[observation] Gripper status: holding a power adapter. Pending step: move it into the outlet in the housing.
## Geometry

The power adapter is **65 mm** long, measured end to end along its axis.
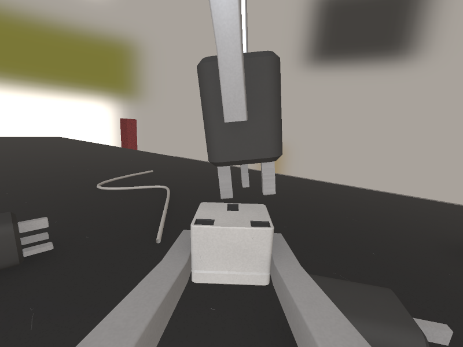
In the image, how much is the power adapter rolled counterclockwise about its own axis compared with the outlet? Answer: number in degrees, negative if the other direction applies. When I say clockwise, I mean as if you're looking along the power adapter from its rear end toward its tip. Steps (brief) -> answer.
Across its tip, its midline runs from [221, 192] to [271, 187]
Matched to the outlet, that would run from [221, 191] to [271, 187]
So it's rolled about 2° counterclockwise
=> 2
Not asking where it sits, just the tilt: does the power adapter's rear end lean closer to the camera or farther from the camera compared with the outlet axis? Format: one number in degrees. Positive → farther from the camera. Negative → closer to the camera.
-3
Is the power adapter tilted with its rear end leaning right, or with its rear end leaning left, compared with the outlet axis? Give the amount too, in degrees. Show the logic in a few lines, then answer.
Tip at [246, 189]
30 mm back along its center line: [242, 136]
If it were straight, that would be at [249, 135]
The difference has a component of 6.7 px left
At about 1.89 px/mm, that's 6.7 / 1.89 = 3.5 mm
Its rear end leans asin(3.5 / 30) = 7° that way, so its tip points right
=> Left, 7°
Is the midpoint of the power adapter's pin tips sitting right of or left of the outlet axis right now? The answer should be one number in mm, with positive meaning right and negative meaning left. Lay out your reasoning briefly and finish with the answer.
Tip at [246, 189], outlet at [232, 213]
Gap along the axis ≈ 2.3 mm
Pushed straight in, it lands at [246, 193]
Its miss has a component of 12.6 px right
Scale that way ≈ 1.99 px/mm
Offset = 12.6 / 1.99 = 6.3 mm
=> 6.3
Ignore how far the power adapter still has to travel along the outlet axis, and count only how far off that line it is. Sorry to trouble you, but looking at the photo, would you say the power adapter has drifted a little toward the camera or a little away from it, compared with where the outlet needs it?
away
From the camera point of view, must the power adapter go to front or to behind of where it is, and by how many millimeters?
To front, 29.7 mm
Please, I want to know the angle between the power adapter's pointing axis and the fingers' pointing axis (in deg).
0°
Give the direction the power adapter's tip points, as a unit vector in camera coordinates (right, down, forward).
[0.09, 0.95, 0.28]
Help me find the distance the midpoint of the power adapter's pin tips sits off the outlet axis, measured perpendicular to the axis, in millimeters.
30.4 mm
